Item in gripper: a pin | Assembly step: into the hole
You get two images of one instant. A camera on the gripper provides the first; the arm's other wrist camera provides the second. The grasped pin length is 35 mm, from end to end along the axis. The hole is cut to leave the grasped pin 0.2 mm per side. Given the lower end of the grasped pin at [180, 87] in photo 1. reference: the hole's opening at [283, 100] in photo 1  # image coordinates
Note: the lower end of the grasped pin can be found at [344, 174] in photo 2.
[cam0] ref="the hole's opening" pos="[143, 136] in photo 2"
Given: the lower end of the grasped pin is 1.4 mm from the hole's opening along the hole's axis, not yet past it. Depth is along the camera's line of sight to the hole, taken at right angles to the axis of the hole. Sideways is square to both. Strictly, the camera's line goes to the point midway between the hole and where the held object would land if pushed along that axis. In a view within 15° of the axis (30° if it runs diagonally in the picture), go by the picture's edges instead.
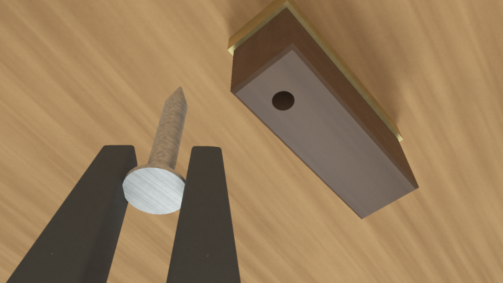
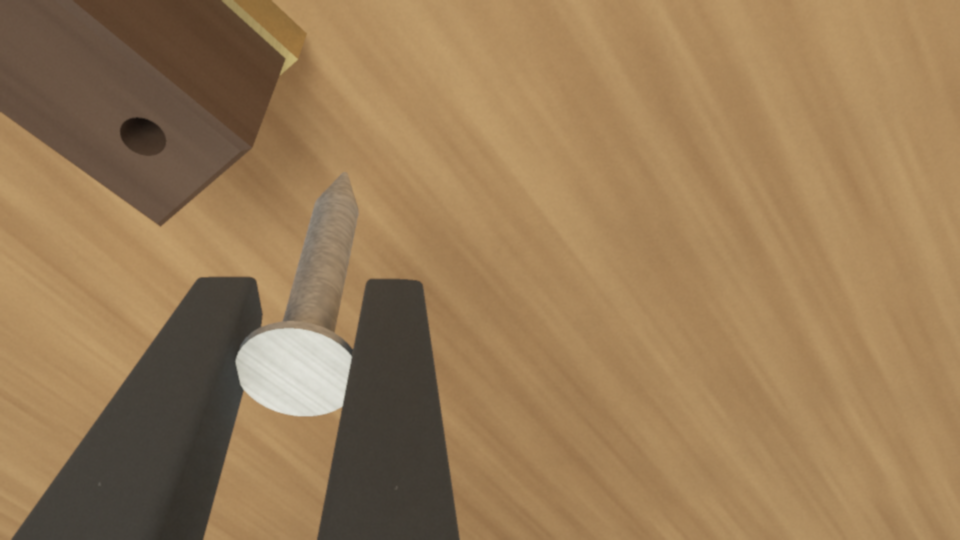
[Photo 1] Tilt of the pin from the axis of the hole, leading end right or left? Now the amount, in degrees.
Right, 0.1°
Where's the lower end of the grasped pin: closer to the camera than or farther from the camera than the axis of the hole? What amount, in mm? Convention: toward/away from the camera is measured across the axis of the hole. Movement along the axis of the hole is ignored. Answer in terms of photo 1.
Closer, 2.3 mm
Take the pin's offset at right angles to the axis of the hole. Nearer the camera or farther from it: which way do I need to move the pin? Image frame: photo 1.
Farther from it.
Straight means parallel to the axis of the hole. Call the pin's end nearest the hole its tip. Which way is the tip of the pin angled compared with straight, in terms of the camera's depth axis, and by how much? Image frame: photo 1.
Toward the camera, 2.6°
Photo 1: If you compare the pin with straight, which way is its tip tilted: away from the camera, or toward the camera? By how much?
Toward the camera, 2.6 degrees
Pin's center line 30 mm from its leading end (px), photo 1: [159, 173]
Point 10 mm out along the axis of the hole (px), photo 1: [285, 123]
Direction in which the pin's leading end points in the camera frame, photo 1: [0.01, -0.62, 0.78]
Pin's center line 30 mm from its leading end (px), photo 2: [306, 338]
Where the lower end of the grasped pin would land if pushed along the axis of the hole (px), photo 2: [346, 168]
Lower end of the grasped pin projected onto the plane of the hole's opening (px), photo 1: [181, 84]
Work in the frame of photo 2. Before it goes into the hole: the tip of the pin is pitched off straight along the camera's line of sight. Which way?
Away from the lens
